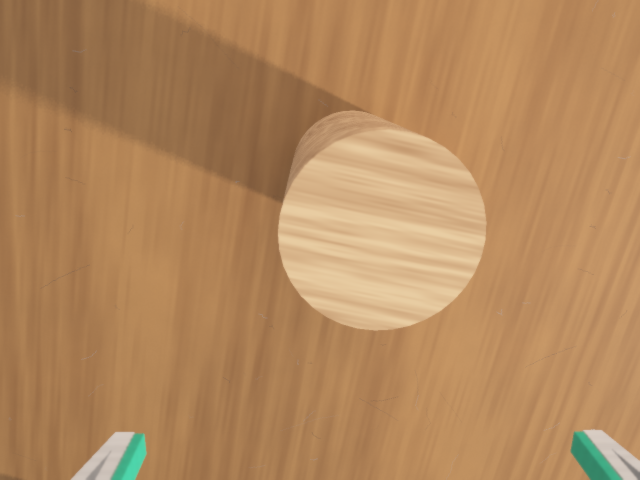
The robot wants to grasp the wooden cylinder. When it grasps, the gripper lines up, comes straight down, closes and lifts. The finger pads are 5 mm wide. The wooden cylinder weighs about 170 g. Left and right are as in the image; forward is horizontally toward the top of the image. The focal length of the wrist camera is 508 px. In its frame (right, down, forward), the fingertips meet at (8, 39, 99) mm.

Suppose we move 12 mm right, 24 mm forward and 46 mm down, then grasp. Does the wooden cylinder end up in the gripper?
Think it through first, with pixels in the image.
Open fingertips: (233, 250) and (542, 250)
Their height above the table: 118 mm
Way in: clear.
Between the pads: nothing. They close 3 mm short of it.
Answer: No

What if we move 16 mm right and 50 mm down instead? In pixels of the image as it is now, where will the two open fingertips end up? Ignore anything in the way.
(255, 326) and (541, 326)
